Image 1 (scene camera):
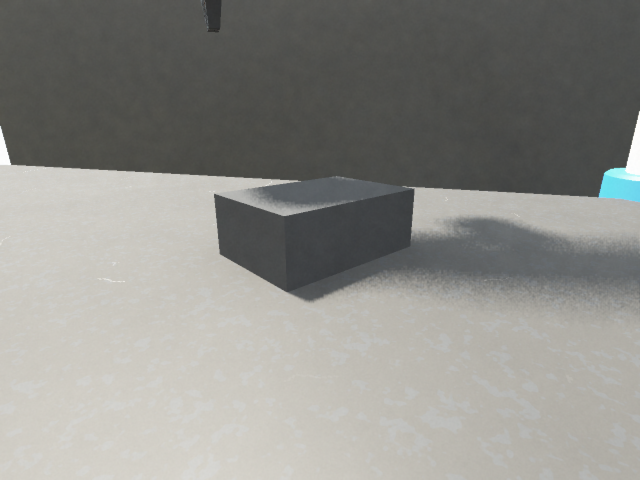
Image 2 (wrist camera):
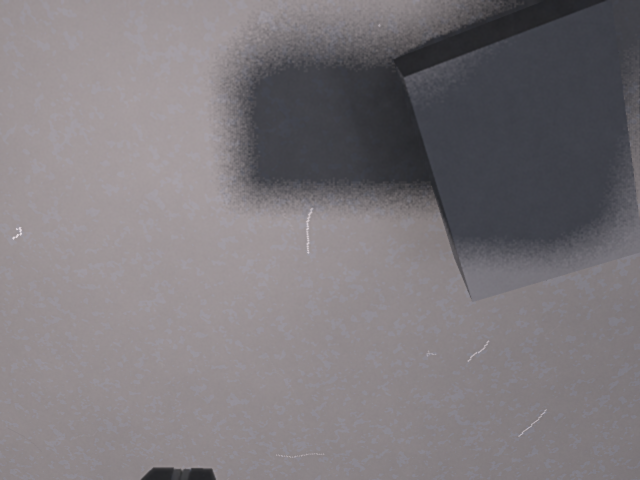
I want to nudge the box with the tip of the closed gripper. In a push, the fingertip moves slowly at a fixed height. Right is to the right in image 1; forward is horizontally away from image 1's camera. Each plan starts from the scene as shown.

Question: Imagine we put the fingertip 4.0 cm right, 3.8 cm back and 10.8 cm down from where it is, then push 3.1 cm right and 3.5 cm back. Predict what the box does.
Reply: It slides, and turns clockwise by about 20° (seen from above).

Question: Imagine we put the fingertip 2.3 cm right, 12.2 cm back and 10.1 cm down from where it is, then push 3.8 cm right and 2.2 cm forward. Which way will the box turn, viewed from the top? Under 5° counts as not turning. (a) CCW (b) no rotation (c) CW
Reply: a

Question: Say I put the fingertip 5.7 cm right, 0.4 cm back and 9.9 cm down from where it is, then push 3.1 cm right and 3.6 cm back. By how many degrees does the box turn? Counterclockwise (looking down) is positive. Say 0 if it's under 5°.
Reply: -23
